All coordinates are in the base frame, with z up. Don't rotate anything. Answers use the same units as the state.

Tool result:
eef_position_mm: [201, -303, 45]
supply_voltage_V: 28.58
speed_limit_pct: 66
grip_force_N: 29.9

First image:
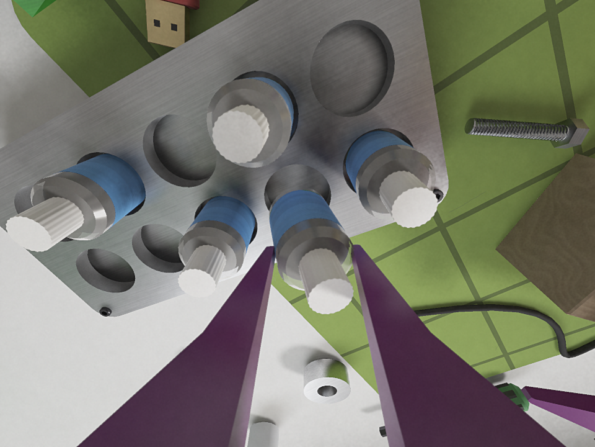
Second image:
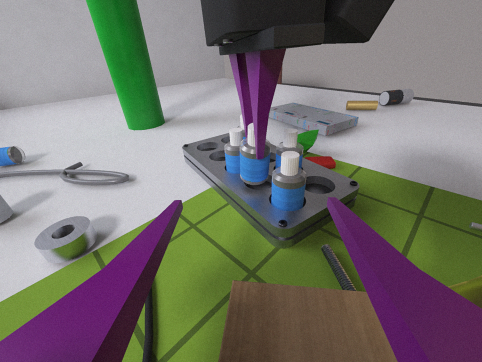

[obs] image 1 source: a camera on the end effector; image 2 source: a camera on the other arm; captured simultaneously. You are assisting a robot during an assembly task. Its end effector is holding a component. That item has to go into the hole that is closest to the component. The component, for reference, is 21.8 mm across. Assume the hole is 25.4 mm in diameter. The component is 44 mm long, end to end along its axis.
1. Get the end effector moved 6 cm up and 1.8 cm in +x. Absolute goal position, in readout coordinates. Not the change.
[219, -303, 105]
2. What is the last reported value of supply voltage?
28.58 V
